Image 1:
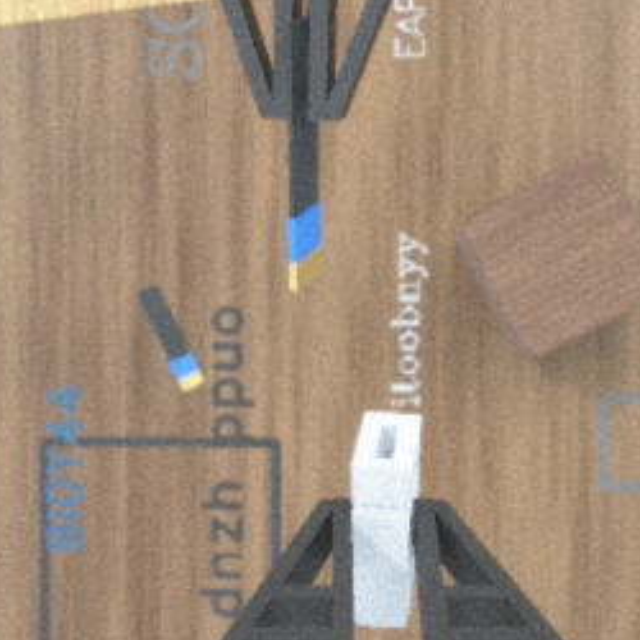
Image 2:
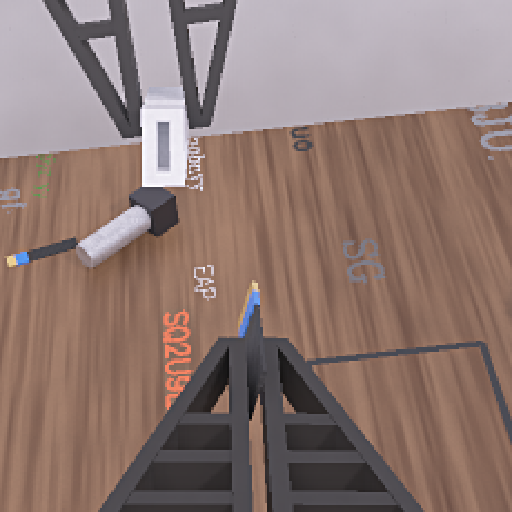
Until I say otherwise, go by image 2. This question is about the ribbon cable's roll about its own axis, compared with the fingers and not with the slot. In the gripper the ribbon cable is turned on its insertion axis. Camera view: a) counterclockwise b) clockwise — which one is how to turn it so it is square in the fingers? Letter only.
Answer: a

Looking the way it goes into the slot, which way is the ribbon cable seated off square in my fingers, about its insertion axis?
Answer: Clockwise

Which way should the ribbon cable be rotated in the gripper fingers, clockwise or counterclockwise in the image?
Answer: Counterclockwise

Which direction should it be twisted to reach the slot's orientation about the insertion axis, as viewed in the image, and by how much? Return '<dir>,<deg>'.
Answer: counterclockwise,17

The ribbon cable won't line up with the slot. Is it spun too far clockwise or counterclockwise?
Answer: It's spun 17° too far clockwise.

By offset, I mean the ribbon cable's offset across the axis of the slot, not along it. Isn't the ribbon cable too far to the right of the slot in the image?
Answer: Yes

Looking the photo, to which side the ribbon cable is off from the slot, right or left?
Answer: Right

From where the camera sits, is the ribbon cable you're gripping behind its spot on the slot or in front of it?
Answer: Behind

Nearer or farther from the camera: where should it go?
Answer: nearer

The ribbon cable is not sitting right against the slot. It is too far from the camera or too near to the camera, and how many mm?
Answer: Too far from the camera, by 22.7 mm.
